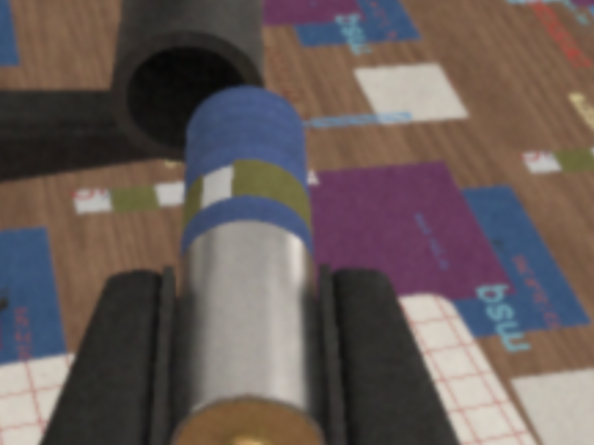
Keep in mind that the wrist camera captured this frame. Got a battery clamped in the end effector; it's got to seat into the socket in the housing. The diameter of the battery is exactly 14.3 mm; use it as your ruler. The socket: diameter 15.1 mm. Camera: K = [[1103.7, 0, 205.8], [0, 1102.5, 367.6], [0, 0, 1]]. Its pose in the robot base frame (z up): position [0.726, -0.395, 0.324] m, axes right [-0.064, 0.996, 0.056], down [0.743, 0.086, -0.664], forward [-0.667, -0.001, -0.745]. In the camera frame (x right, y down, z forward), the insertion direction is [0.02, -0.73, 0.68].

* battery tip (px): [245, 136]
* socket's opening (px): [187, 100]
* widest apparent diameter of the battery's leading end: 117 px
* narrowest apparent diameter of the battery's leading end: 99 px
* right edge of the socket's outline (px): [248, 101]
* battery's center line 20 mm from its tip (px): [246, 240]
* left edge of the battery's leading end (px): [187, 135]
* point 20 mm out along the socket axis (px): [182, 203]
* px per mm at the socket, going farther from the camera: 7.0
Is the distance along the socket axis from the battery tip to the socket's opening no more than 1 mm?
no
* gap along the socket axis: 4.5 mm
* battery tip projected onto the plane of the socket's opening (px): [245, 115]
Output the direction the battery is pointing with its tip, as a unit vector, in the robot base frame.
[-1.00, -0.04, -0.05]
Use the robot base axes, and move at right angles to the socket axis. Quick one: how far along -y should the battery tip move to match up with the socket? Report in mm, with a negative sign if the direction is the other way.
7.3
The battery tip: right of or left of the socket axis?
right
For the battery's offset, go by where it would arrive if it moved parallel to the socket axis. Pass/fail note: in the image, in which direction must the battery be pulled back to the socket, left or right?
Left
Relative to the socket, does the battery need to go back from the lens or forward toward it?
Forward toward the lens, 2.0 mm.
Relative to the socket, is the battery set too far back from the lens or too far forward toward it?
Too far back from the lens, 2.0 mm.
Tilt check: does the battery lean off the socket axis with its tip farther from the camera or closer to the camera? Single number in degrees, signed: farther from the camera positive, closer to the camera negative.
2
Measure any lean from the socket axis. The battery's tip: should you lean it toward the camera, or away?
toward
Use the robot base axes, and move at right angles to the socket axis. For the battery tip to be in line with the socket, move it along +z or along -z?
+z
